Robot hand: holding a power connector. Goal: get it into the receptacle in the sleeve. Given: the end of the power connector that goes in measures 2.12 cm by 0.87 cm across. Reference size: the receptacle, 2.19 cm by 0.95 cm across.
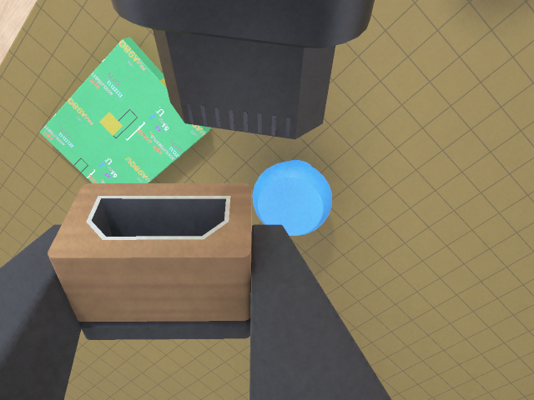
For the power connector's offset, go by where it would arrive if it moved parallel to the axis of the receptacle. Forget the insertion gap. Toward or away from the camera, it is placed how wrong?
Too much toward the camera

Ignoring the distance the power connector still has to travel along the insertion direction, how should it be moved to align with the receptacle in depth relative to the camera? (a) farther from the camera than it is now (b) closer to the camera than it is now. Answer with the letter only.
a

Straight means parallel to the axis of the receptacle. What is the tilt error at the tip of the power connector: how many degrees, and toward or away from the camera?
16° away from the camera

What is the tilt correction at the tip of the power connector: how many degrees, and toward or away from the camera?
16° toward the camera

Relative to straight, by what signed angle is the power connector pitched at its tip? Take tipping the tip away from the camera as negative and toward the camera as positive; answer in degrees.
-16°

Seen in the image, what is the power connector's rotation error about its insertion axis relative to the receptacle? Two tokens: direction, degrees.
clockwise 12

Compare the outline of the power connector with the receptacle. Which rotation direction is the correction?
Counterclockwise

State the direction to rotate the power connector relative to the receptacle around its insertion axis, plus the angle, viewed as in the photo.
counterclockwise, 12°

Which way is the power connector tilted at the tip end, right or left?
Right

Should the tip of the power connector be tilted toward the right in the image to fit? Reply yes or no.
no

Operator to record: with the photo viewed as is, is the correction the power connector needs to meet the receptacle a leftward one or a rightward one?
Leftward

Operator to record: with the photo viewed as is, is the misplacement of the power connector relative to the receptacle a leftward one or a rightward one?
Rightward

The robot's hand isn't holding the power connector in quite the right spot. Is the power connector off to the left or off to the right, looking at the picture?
It's off to the right.
